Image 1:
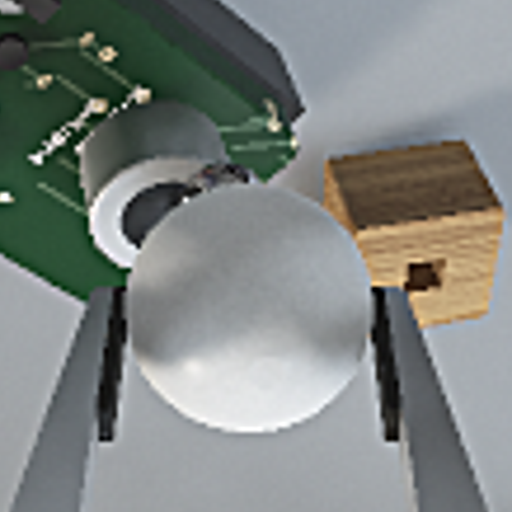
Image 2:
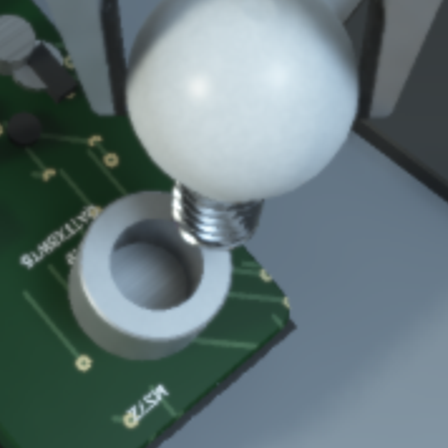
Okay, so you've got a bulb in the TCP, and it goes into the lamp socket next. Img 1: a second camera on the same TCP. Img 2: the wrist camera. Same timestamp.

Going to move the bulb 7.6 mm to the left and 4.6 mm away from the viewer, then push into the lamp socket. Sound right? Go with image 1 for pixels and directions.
No. Swing the bulb's tail end 17° away from the viewer, pivoting on its leading end. Then make that move, and slide it straight in.
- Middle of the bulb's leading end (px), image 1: [221, 202]
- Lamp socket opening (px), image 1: [166, 218]
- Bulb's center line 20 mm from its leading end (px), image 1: [240, 274]
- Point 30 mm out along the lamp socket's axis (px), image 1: [208, 383]
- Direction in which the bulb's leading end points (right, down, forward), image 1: [-0.13, -0.41, 0.90]
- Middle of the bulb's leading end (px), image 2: [214, 215]
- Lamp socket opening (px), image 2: [157, 264]
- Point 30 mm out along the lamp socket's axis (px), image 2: [199, 195]
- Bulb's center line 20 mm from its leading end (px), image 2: [234, 124]
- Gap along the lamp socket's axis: 5.0 mm
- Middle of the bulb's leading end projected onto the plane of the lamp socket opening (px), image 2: [207, 226]
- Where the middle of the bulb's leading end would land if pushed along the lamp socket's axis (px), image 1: [214, 178]
